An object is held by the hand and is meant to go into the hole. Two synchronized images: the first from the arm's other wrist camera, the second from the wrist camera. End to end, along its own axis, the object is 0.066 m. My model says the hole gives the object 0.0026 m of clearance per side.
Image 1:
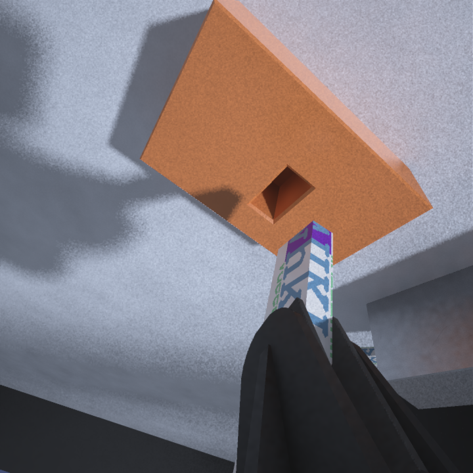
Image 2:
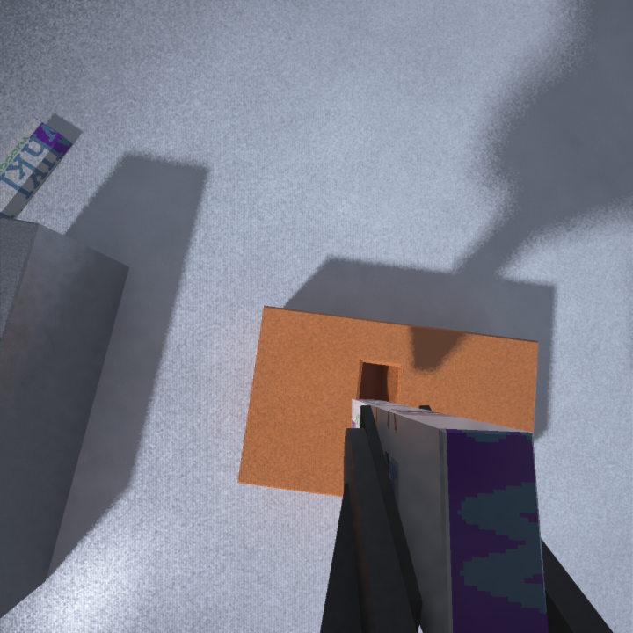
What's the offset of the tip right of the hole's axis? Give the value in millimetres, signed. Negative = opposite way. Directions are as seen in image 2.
-8

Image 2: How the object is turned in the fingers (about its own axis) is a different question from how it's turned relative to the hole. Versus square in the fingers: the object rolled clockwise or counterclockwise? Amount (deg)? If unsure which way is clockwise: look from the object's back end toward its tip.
2° clockwise

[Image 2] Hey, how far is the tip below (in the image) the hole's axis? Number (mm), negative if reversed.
+6

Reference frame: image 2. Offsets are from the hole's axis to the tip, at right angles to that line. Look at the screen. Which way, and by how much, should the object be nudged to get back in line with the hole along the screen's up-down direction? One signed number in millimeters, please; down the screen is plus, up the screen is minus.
-6 mm

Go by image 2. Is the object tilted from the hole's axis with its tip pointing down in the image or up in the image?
Down

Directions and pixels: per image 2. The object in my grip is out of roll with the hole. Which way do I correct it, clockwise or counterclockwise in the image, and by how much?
Clockwise, by 5°.

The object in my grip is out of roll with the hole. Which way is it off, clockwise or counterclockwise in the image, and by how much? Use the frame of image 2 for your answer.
Counterclockwise, by 5°.
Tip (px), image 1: (303, 241)
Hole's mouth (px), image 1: (279, 196)
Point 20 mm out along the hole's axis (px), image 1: (273, 228)
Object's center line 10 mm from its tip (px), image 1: (301, 266)
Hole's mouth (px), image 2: (378, 397)
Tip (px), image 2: (365, 432)
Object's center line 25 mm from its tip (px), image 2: (384, 449)
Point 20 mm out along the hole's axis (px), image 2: (390, 405)
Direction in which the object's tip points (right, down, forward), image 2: [0.00, 0.20, 0.98]
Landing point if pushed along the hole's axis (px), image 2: (354, 415)
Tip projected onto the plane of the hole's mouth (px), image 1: (305, 196)

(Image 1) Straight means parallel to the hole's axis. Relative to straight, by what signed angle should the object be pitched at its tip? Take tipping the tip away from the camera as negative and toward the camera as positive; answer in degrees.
-4°
